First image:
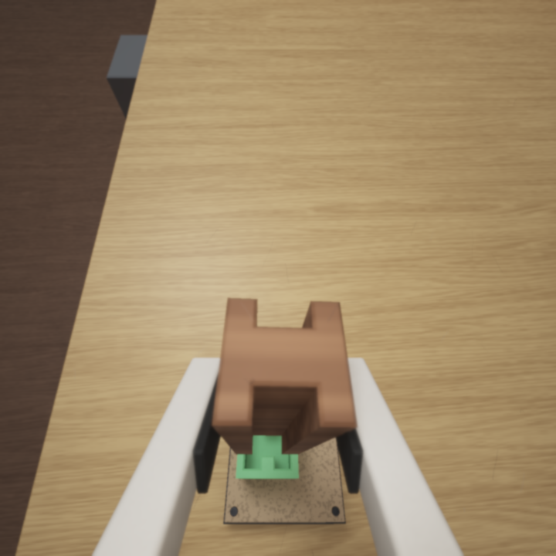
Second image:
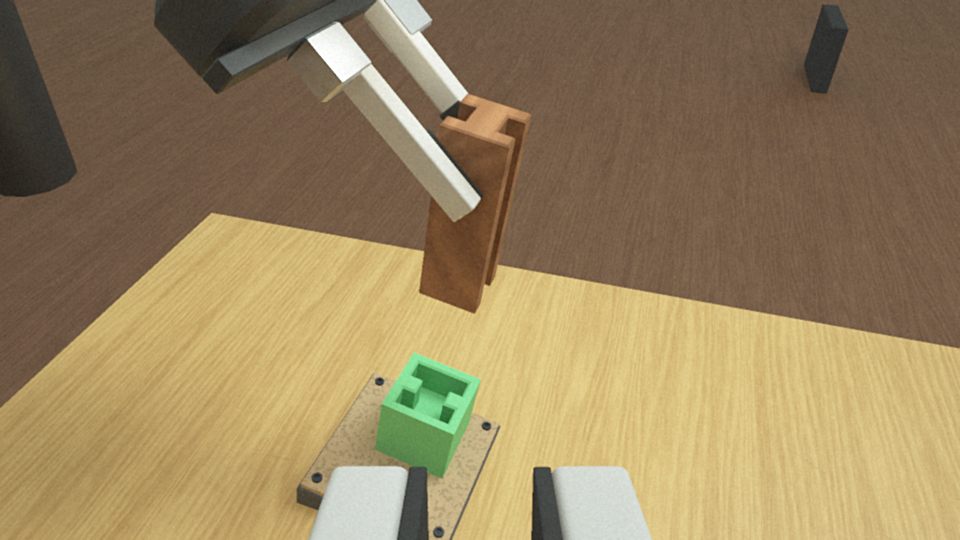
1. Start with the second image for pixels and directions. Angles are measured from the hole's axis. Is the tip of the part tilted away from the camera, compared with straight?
Yes

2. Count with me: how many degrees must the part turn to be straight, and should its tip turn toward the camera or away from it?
2 degrees, toward the camera.

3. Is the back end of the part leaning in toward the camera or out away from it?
toward

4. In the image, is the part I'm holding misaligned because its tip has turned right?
Yes

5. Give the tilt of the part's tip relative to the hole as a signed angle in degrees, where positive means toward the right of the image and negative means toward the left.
+2°

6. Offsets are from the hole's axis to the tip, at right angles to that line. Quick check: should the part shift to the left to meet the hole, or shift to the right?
It should shift to the left.

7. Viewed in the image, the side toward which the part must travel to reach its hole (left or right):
Left
